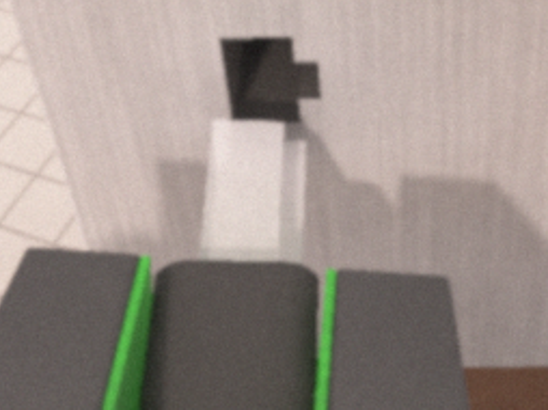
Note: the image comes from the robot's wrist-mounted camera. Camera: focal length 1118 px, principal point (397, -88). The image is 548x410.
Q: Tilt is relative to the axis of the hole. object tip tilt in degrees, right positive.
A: -3
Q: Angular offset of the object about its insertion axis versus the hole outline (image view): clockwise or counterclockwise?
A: clockwise
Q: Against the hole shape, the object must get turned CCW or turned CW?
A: CCW
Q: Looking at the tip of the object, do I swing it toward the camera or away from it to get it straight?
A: Away
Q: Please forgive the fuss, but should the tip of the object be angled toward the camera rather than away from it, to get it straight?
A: No
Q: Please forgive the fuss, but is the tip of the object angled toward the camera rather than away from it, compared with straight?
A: Yes
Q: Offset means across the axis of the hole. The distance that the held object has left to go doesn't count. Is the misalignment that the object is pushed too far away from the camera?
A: Yes
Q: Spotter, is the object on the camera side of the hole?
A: No
